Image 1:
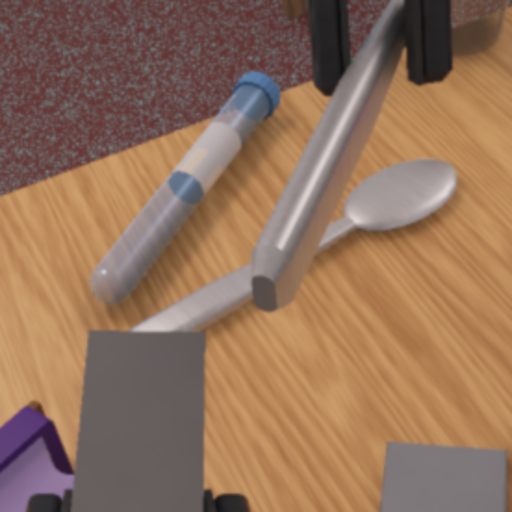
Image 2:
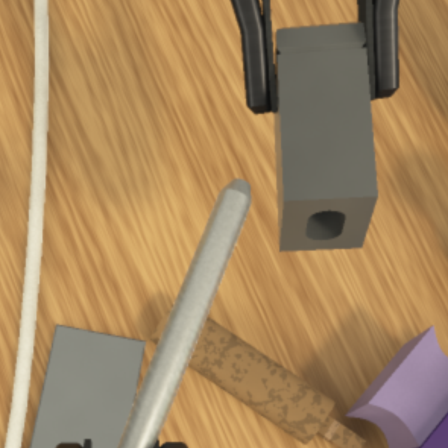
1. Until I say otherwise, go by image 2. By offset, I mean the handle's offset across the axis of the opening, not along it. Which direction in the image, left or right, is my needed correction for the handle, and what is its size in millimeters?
Right, 17 mm

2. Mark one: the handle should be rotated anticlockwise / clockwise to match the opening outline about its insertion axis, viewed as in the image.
anticlockwise

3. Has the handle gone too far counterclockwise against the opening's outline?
No

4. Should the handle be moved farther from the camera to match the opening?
Yes

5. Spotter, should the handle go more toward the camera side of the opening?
No

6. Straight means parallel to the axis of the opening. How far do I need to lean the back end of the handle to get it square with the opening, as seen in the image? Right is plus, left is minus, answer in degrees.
21°

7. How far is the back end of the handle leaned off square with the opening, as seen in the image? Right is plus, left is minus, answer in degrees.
-21°

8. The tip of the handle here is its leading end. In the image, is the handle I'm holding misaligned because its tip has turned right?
Yes
